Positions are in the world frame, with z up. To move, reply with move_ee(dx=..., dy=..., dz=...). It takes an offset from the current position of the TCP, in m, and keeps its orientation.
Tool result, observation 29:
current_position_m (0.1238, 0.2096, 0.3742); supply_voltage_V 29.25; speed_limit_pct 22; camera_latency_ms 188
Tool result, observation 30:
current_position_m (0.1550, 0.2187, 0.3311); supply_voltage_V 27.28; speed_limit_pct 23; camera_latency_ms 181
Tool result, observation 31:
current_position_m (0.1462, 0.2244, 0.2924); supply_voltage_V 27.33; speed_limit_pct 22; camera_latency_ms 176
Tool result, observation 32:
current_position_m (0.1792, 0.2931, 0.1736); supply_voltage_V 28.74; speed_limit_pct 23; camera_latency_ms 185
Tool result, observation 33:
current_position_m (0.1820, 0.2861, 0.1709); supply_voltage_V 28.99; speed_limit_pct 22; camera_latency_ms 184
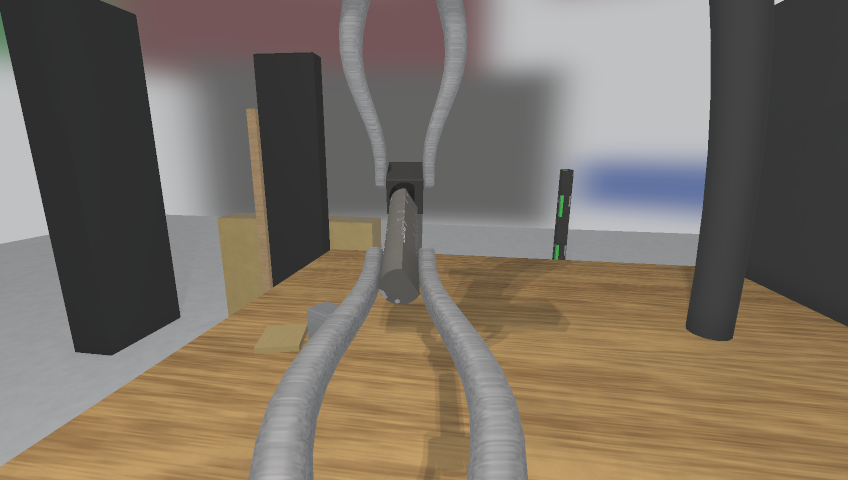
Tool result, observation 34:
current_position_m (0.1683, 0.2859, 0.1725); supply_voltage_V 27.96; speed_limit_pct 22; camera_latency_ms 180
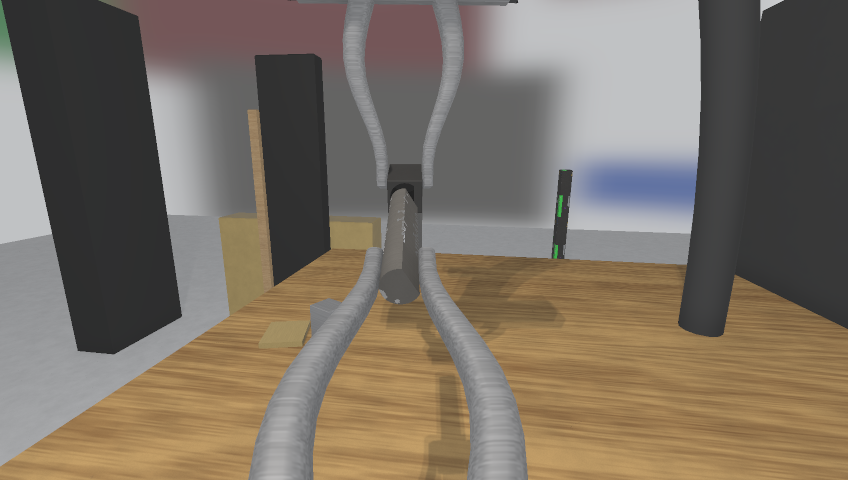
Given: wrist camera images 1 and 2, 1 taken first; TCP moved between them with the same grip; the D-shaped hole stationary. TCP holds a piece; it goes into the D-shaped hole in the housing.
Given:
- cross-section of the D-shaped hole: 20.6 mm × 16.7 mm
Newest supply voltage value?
27.96 V
